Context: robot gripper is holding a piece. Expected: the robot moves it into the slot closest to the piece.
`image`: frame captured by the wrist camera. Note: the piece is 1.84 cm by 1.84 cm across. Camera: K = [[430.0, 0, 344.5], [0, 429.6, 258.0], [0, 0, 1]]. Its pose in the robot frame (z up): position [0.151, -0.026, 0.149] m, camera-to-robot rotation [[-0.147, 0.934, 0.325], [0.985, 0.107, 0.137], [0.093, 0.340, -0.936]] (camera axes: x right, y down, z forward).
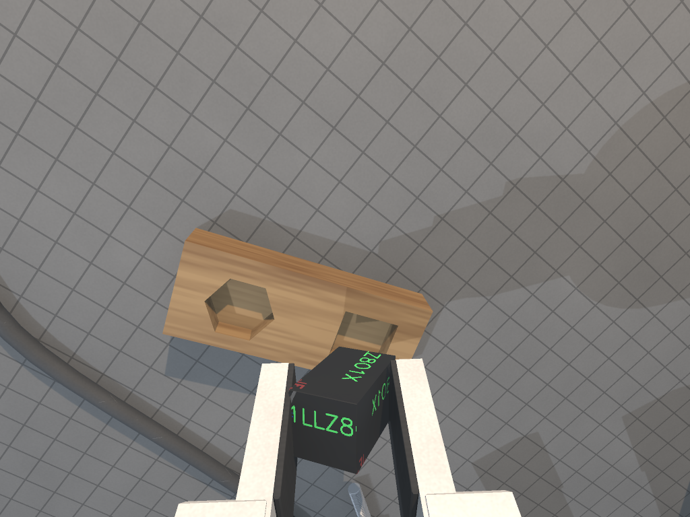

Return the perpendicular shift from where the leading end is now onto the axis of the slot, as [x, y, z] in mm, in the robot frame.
[0.1, 1.8, 0.0]
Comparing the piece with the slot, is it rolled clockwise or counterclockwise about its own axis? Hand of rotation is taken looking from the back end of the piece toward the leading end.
Counterclockwise
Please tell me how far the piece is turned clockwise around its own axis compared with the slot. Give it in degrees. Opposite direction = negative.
-21.0
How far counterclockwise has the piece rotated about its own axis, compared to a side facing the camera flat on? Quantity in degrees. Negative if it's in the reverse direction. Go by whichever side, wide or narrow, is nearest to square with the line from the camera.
35.6
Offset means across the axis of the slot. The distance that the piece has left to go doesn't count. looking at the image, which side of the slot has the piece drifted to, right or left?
left
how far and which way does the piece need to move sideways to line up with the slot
2 mm right
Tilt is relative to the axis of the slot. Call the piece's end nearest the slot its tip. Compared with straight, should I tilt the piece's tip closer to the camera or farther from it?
Closer to the camera.
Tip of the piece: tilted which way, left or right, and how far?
25.7° to the right
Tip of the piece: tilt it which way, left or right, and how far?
25.7° to the left
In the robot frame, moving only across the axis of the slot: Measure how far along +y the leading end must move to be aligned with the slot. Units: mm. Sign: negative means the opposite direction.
2
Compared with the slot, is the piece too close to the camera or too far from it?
Too close
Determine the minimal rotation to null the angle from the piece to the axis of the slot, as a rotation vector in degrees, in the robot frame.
[-30, 5, 0]
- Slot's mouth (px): (362, 342)
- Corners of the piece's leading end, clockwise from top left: (339, 346), (395, 355), (394, 412), (339, 400)
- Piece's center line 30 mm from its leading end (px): (323, 429)
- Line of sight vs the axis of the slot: 31.9 degrees
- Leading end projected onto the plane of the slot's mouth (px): (357, 341)
